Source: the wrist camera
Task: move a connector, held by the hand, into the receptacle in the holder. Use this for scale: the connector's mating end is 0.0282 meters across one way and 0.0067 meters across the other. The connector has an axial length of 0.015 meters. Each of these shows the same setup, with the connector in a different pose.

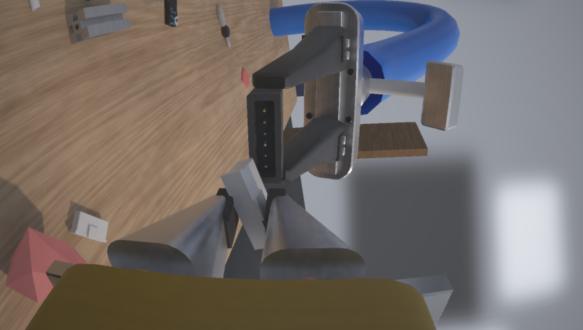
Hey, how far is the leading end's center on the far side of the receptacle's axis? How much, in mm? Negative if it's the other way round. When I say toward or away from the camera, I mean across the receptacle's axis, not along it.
+20.2
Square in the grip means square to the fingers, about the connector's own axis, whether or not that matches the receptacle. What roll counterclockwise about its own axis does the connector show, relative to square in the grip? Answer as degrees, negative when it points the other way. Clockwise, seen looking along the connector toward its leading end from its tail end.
+19.7
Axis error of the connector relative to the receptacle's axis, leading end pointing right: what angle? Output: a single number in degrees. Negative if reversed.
+8.4

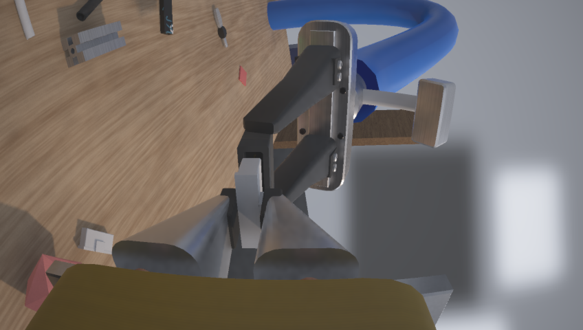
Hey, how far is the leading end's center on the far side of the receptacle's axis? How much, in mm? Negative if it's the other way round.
0.0
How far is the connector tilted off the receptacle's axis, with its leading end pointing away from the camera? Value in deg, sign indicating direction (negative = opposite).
0.0
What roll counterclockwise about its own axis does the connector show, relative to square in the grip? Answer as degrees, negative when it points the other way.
0.0
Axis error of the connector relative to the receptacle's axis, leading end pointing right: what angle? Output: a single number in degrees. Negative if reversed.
0.0

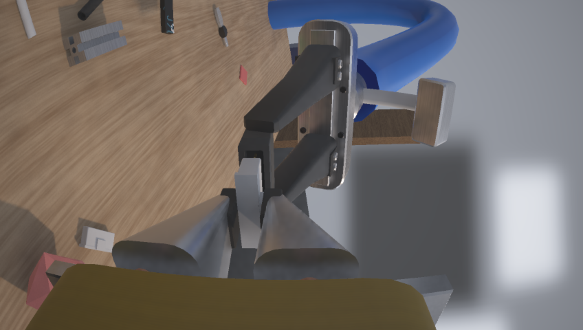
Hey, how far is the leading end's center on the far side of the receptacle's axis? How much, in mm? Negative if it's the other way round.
+0.2
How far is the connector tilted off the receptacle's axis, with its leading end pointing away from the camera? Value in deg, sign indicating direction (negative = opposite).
+0.2
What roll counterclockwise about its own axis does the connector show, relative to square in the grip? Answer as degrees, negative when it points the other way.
0.0
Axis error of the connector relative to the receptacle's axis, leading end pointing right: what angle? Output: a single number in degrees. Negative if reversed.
-0.1

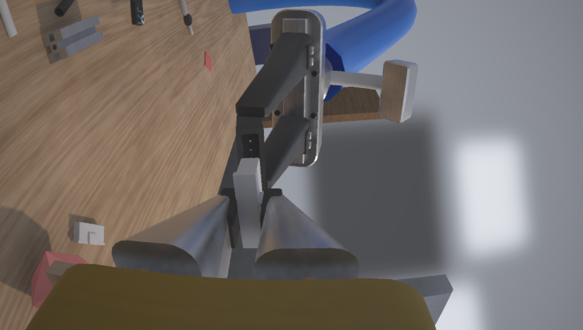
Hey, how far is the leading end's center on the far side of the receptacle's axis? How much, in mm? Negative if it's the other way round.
+0.1
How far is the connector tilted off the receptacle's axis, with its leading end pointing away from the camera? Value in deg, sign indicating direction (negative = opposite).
+3.7
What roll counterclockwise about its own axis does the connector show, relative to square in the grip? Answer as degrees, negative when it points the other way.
+1.7
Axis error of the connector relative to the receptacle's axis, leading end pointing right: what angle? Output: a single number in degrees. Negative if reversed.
+8.2

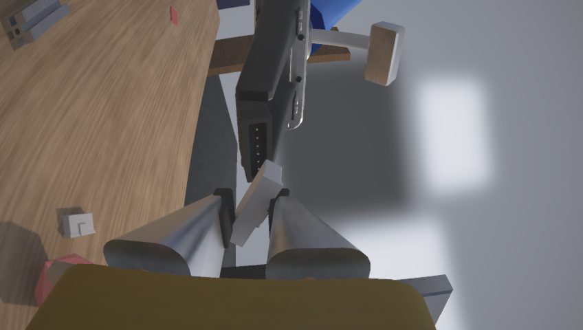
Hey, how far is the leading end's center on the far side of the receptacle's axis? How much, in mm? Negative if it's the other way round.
+1.8
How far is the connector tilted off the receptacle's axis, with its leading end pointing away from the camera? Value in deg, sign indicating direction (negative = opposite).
+17.8
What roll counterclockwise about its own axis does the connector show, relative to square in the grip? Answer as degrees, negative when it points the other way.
-30.8
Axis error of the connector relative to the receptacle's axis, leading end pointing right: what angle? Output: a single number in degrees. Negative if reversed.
+12.6

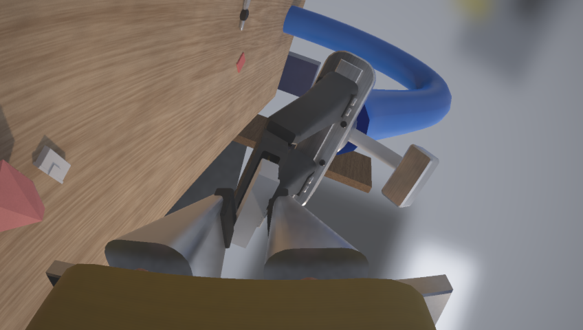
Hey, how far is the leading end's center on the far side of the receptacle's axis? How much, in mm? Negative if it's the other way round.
0.0
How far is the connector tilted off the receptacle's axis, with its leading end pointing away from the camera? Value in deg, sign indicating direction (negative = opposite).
-0.1
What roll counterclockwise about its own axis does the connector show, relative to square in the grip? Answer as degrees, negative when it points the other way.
-25.7
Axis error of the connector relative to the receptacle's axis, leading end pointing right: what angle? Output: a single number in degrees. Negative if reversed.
-0.1

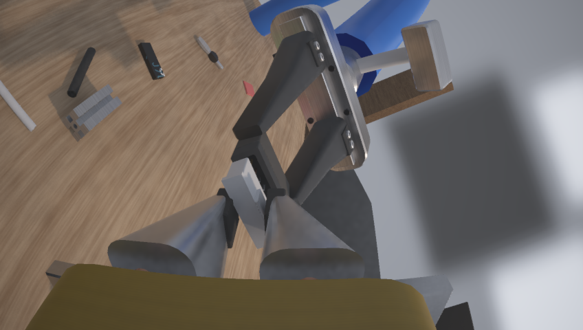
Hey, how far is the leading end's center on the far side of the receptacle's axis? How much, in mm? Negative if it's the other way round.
-2.1
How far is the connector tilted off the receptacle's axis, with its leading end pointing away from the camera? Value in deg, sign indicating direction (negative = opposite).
-0.2
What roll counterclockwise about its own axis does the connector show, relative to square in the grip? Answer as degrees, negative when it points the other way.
+19.4
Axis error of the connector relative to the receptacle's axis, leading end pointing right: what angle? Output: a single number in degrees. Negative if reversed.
+0.3
